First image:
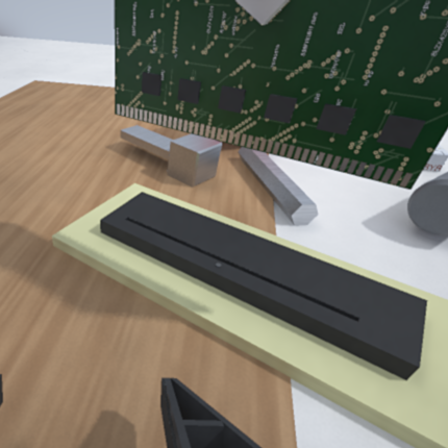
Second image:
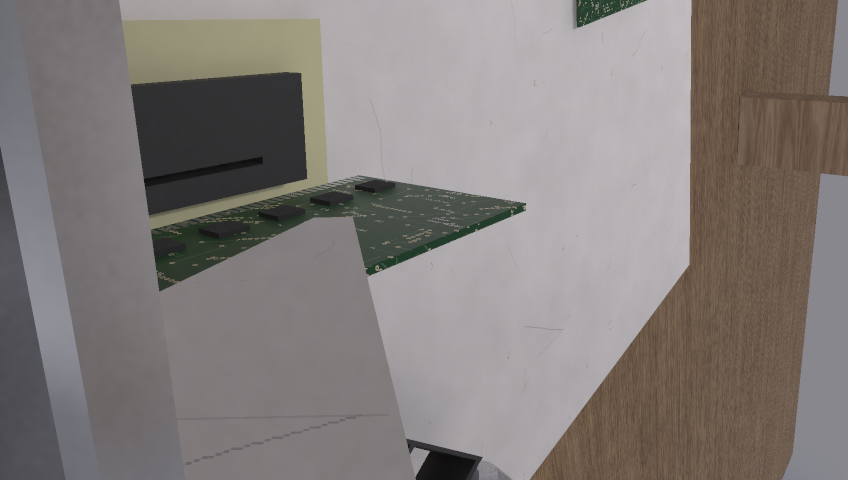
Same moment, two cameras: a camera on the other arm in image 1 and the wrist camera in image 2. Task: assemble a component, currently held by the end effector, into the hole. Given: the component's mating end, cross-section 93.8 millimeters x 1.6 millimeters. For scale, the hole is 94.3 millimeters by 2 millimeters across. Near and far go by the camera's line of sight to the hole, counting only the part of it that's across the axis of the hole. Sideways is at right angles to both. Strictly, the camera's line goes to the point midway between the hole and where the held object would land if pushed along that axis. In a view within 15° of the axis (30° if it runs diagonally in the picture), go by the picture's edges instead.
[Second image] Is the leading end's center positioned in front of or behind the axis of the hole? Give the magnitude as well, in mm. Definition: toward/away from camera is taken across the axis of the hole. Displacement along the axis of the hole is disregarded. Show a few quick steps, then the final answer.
The second image: leading end at (197, 220), hole at (110, 189)
The first image: leading end at (233, 144), hole at (222, 260)
Let g be the gap along the axis, d the offset away from the second image's camera, and s the offset downward in the second image
s ≈ 1.8 mm
In the second image it looks 17.1 mm out along the axis: 0.49 g + 0.87 d - 0.01 s = 17.1
In the first image it looks 36.3 mm out along the axis: 0.78 g - 0.41 d - 0.47 s = 36.3
Solving: g = 44.7 mm, d = -5.5 mm
=> 5.5 mm in front

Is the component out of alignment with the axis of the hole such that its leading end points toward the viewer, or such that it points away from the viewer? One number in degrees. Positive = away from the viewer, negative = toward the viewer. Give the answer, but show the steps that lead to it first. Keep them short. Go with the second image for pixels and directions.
If it were straight, the component would be seen about 36° from end-on
It's seen about 36° from end-on
Its tail end leans 36 - 36 = 0°
=> 0

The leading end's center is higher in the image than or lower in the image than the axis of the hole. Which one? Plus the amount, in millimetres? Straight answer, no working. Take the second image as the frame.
1.8 mm lower

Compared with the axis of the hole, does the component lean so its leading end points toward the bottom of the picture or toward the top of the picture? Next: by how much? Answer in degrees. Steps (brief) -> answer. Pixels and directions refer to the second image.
Leading end at (197, 220)
30 mm back along its center line: (298, 247)
If it were straight, that would be at (298, 247)
The difference has a component of 0.0 px toward the top of the picture
At about 5.65 px/mm, that's 0.0 / 5.65 = 0.0 mm
Its tail end leans asin(0.0 / 30) = 0° that way
=> 0°

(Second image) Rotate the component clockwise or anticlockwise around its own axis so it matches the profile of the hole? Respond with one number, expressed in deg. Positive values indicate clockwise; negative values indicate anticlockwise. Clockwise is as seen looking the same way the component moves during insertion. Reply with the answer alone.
1

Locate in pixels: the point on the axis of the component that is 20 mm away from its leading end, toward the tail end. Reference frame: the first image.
(249, 74)

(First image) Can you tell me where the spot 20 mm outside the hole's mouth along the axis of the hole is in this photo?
(233, 216)

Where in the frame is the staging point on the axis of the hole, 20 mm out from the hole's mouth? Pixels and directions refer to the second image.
(156, 201)

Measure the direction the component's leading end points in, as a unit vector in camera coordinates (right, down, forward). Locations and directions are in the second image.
[-0.78, -0.18, 0.60]

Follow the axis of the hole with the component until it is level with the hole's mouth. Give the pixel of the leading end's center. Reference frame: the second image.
(86, 191)

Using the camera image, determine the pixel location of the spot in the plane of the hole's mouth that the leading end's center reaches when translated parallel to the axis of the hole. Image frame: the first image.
(209, 253)
